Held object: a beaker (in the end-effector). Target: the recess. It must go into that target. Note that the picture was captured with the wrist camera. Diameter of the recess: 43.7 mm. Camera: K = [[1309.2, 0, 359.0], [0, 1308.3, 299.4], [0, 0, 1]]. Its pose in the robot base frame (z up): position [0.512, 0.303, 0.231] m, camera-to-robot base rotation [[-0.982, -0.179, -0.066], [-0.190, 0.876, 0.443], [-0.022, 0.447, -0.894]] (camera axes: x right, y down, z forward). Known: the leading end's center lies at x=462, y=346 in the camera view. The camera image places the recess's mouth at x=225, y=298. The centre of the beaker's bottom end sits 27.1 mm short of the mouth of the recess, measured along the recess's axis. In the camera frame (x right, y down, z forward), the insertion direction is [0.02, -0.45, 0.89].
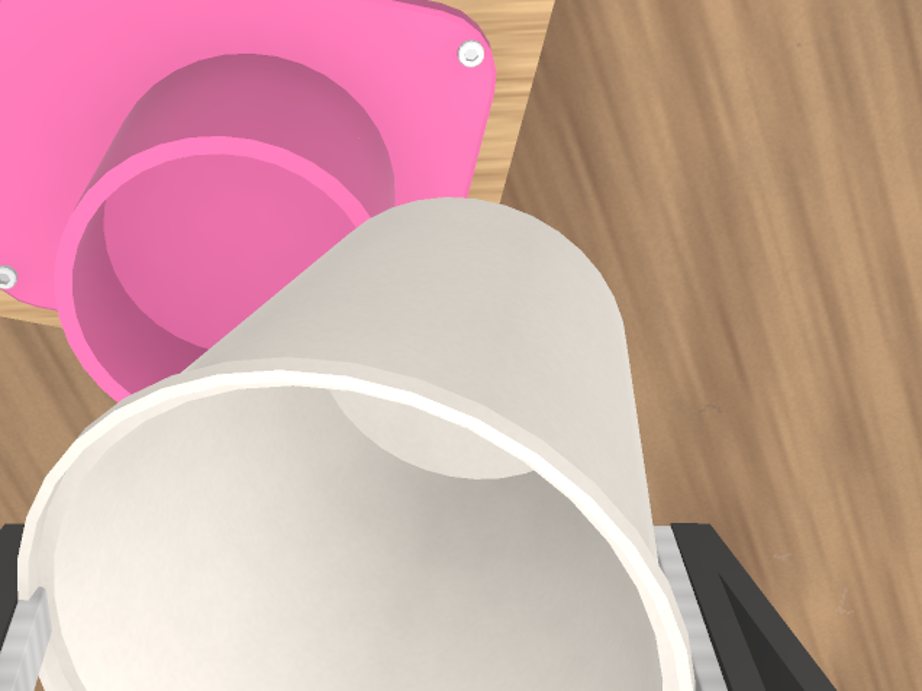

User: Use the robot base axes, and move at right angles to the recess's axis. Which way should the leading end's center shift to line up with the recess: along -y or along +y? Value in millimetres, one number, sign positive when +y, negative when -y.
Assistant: 13.3

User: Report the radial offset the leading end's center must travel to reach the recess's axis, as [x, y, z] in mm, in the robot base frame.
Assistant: [30.3, 13.3, 0.0]

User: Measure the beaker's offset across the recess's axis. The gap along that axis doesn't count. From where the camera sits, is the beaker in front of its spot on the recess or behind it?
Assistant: in front

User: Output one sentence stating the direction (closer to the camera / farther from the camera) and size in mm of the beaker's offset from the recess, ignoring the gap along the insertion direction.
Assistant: The beaker is 10.0 mm closer to the camera.

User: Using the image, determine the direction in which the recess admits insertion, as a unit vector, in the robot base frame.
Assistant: [0.00, 0.00, -1.00]

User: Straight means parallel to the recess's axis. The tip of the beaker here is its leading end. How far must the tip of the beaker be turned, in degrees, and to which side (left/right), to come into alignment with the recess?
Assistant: 13 degrees, left

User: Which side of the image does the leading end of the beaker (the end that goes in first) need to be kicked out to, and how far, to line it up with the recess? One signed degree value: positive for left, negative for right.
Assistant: 13°

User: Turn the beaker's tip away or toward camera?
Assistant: away

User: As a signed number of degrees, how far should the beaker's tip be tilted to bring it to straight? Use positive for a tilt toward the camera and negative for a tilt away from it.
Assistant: -2°

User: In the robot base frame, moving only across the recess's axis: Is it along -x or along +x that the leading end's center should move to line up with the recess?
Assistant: +x
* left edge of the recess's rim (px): x=72, y=285
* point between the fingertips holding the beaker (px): x=357, y=545
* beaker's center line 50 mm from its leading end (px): x=356, y=617
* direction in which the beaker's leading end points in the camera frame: [0.26, -0.45, 0.86]
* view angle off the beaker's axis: 31°
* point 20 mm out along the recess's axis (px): x=207, y=367
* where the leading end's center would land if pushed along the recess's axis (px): x=453, y=253
